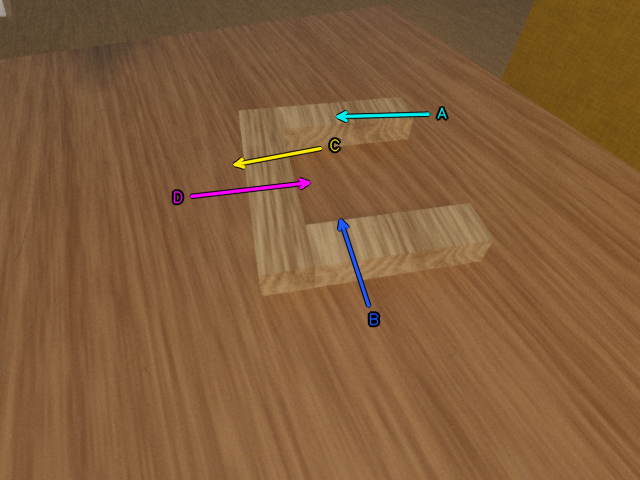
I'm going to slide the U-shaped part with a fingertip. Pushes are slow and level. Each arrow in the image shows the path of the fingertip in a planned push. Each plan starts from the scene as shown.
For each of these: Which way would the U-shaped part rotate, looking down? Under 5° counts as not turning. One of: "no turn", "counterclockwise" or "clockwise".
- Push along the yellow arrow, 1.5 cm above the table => counterclockwise
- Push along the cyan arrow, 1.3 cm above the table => counterclockwise
